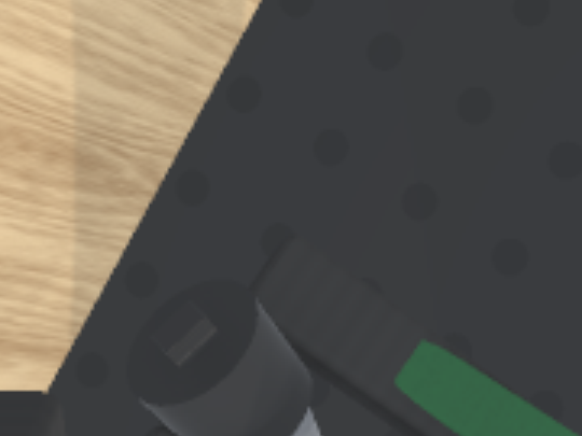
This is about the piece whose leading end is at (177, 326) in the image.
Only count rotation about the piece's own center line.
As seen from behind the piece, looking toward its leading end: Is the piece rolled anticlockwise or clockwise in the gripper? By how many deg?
anticlockwise, 12.7 degrees
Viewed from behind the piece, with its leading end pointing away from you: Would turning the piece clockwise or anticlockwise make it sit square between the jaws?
clockwise
